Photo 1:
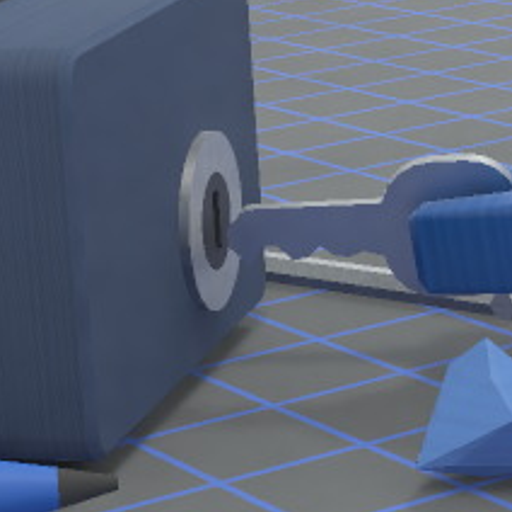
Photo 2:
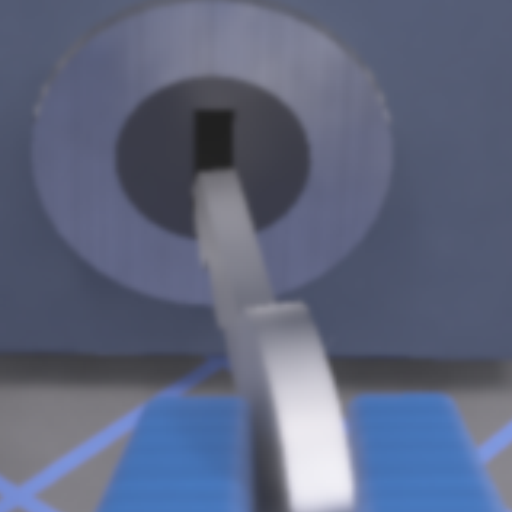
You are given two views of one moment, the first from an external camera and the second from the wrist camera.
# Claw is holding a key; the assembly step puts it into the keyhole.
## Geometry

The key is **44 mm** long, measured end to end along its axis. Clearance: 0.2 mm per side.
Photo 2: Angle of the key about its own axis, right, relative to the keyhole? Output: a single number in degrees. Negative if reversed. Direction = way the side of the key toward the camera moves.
-2.8

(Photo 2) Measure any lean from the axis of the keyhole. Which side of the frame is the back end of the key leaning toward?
Right

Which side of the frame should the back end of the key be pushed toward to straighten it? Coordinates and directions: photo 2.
Left

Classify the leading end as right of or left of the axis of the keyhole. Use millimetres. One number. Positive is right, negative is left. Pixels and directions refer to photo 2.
-0.1

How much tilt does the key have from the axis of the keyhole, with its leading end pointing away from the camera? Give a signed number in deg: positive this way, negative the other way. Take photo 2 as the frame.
0.8
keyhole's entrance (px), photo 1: [216, 220]
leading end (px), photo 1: [228, 236]
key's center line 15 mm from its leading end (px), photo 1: [328, 231]
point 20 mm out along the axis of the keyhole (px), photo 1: [345, 221]
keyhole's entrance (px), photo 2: [213, 160]
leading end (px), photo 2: [212, 199]
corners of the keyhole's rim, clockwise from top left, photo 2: [194, 108], [234, 109], [231, 211], [192, 210]
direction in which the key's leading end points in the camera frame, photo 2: [-0.23, -0.60, 0.77]
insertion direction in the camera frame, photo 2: [-0.07, -0.62, 0.78]
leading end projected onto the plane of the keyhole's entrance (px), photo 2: [212, 186]
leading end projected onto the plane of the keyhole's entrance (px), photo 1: [217, 236]

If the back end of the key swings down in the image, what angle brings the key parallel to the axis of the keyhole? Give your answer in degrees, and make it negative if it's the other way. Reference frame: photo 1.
3.1

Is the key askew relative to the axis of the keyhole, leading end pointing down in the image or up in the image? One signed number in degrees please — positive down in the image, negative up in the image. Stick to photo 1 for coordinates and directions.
3.1
